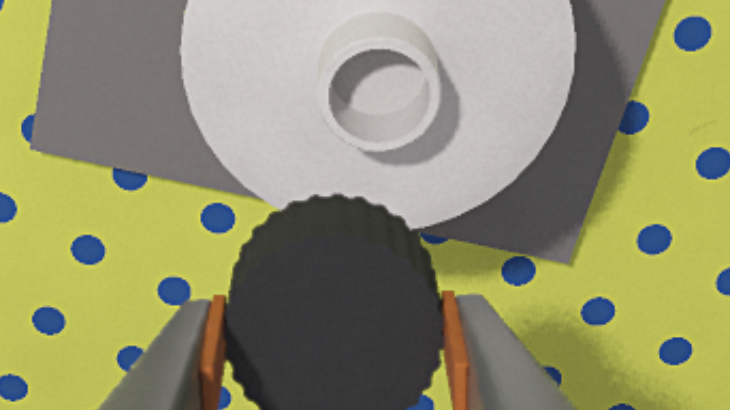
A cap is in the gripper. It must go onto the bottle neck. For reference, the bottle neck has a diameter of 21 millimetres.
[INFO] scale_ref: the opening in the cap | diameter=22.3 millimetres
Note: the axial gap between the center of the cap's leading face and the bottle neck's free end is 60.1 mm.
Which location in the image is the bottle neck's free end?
(379, 96)
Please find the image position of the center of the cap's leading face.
(333, 291)
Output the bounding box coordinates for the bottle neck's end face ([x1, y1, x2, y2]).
[319, 40, 438, 150]
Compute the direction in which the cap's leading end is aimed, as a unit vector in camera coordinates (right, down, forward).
[0.02, -0.36, 0.93]
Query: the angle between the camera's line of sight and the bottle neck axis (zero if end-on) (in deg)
24
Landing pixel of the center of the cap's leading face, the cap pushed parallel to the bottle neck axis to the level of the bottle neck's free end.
(335, 108)
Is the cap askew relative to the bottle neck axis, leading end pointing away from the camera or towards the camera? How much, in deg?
9° away
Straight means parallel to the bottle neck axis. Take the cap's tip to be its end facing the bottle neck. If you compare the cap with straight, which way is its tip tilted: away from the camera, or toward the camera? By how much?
Away from the camera, 9 degrees
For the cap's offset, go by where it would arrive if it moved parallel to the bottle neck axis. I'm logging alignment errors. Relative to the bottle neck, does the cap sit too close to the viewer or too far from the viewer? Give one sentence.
It sits too far from the viewer.
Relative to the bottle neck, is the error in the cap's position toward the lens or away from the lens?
Away from the lens
